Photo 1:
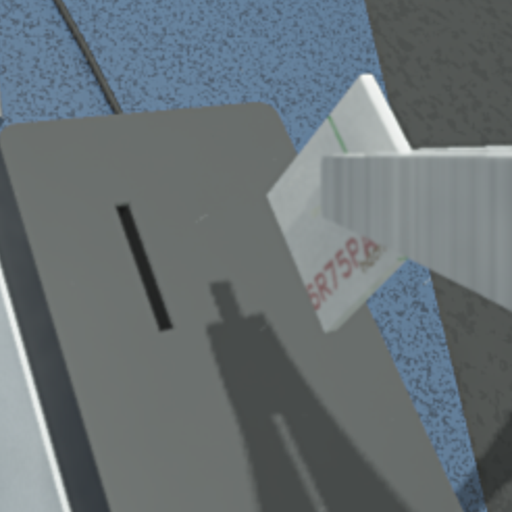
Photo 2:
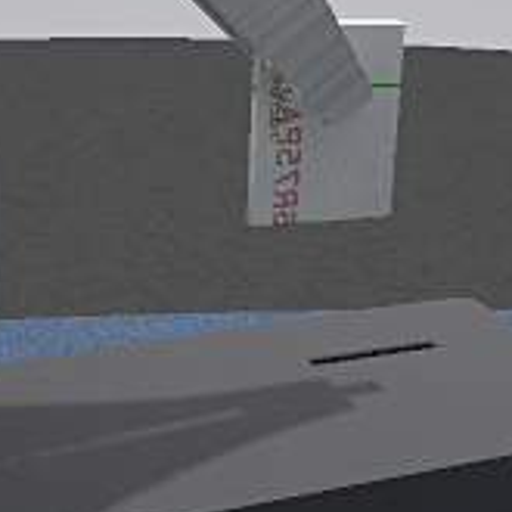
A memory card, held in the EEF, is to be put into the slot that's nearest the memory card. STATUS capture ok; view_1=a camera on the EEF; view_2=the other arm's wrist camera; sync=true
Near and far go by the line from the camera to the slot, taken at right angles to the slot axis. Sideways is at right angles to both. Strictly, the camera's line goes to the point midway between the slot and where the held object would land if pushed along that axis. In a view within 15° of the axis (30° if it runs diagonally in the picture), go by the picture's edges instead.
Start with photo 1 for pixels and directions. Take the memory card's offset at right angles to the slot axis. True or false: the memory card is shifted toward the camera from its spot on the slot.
True
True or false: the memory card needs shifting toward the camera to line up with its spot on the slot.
False
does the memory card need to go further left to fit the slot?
yes
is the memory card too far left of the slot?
no
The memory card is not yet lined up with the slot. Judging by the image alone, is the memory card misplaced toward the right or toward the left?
Toward the right
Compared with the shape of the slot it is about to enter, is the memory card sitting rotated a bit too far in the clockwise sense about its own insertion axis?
Yes
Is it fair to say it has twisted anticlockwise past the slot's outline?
No
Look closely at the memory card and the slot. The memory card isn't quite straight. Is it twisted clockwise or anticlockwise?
clockwise
